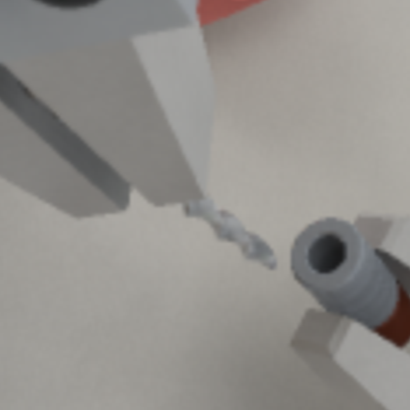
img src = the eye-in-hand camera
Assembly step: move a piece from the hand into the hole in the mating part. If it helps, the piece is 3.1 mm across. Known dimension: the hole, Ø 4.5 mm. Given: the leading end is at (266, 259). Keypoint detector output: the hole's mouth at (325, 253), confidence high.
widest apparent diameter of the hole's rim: 41 px
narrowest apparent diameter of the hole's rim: 36 px
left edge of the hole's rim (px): (306, 253)
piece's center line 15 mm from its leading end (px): (214, 219)

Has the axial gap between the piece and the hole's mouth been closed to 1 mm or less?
yes
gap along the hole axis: 1 mm
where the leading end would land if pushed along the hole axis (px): (268, 261)
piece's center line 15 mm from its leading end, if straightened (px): (214, 205)

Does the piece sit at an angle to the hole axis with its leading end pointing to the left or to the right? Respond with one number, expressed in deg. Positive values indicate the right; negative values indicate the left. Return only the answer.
-1

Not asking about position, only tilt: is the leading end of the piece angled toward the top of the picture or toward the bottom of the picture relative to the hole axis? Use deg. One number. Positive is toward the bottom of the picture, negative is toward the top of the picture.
-6

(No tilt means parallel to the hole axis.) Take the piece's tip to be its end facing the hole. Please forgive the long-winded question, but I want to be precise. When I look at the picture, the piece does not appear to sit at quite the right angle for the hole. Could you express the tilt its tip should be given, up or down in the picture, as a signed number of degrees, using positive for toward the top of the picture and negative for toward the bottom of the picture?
-6°
